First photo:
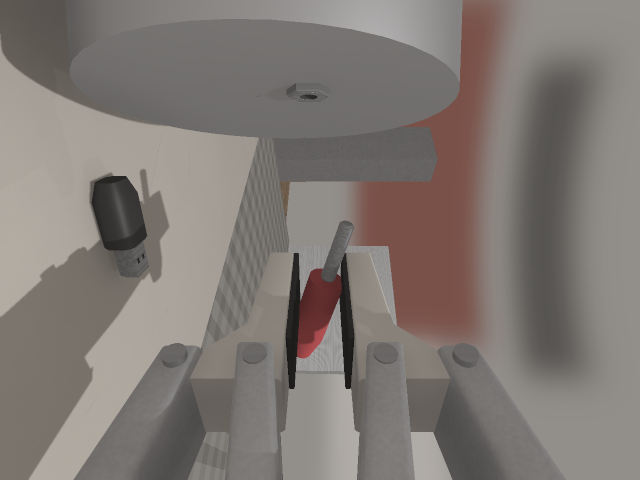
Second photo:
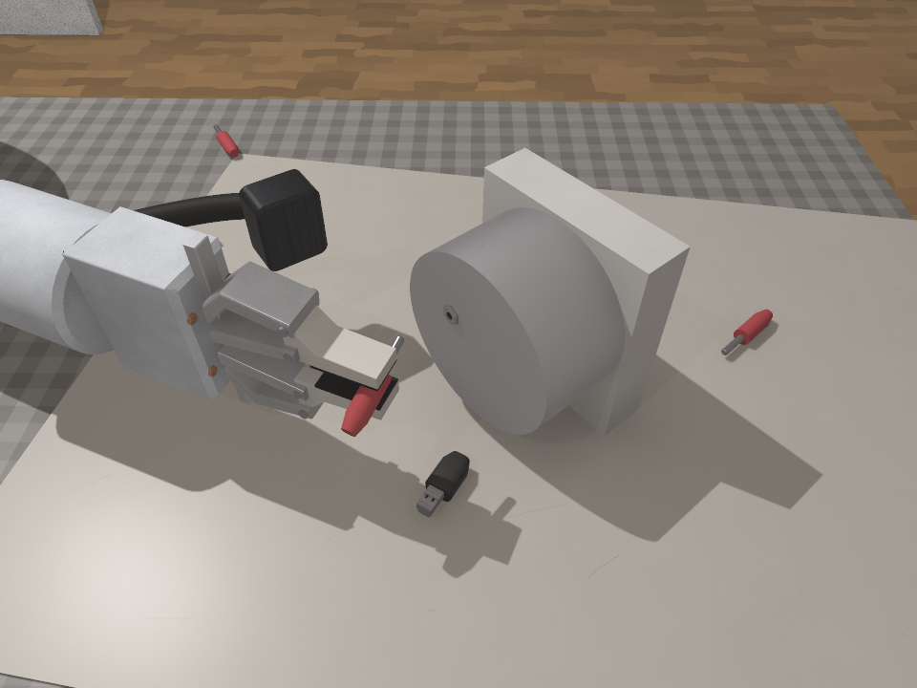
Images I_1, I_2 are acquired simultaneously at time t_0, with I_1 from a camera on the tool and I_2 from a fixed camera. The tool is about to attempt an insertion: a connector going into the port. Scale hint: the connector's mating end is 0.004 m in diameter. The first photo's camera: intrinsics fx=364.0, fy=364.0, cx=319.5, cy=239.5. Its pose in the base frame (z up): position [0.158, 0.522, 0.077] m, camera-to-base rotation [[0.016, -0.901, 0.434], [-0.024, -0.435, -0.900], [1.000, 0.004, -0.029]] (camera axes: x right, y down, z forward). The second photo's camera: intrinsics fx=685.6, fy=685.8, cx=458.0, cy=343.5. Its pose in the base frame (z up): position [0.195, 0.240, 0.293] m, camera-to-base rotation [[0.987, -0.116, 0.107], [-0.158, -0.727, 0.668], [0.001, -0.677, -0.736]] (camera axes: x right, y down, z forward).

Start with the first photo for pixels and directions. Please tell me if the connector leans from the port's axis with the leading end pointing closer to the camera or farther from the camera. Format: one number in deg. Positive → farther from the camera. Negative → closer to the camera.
-23
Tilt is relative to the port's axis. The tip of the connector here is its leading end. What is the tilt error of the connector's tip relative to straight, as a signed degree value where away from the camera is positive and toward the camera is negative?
-23°
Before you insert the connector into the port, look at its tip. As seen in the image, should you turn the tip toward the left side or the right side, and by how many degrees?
The left side, 17 degrees
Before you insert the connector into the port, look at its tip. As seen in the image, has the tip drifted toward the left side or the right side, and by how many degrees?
The right side, 17 degrees
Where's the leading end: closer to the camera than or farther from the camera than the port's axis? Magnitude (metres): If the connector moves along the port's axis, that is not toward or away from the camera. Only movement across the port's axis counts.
0.004 m farther
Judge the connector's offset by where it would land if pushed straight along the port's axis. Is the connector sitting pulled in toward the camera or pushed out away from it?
Pushed out away from the camera, 4 mm.
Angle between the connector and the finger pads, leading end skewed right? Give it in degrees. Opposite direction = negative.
16
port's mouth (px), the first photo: (308, 97)
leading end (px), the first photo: (347, 223)
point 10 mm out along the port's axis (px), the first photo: (308, 140)
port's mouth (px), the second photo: (449, 316)
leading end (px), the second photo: (401, 337)
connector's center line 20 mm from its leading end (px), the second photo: (378, 377)
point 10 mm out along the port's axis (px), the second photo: (432, 326)
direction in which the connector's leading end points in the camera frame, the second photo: [0.43, -0.83, 0.36]
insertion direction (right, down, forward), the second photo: [0.76, -0.47, 0.44]
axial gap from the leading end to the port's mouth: 0.030 m
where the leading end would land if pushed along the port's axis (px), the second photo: (455, 305)
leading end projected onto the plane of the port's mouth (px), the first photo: (348, 101)
